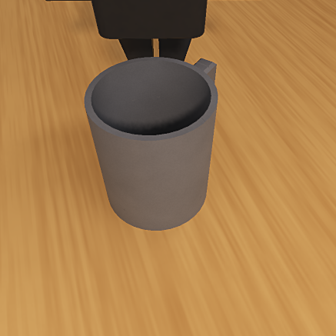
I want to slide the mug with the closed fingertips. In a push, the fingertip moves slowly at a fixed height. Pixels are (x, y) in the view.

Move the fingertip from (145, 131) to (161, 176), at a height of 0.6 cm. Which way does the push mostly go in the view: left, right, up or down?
down

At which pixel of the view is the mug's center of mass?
(160, 147)

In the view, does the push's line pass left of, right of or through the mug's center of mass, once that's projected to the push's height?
Through it

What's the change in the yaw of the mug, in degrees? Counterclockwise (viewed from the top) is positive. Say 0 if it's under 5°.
0
